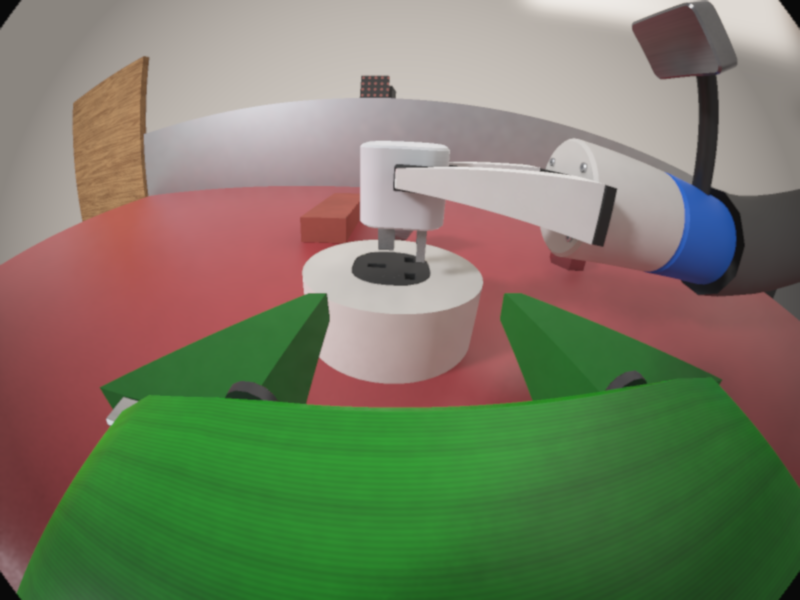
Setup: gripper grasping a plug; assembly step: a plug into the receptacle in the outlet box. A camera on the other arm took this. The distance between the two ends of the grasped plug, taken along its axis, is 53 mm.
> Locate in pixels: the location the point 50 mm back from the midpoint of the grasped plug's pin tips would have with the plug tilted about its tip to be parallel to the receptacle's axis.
(408, 149)
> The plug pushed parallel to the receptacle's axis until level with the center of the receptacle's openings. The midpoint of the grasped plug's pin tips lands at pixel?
(399, 266)
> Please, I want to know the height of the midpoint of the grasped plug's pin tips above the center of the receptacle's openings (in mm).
9 mm
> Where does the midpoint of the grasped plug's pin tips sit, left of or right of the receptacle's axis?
Right
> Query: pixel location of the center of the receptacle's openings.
(391, 266)
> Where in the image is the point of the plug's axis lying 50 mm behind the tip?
(405, 149)
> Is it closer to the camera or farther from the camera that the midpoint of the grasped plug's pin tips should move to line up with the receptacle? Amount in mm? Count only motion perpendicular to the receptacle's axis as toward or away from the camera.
Closer, 1 mm
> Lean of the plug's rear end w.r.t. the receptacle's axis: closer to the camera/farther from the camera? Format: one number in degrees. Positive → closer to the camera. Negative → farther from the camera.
4
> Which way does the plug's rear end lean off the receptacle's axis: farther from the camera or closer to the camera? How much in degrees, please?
Closer, 4°
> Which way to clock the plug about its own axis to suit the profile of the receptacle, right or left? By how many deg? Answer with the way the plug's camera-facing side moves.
Right, 2°
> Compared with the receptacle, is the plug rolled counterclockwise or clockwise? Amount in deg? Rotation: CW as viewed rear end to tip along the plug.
Clockwise, 2°
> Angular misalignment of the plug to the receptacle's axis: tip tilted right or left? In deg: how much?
Right, 1°
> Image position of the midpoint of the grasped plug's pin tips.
(401, 249)
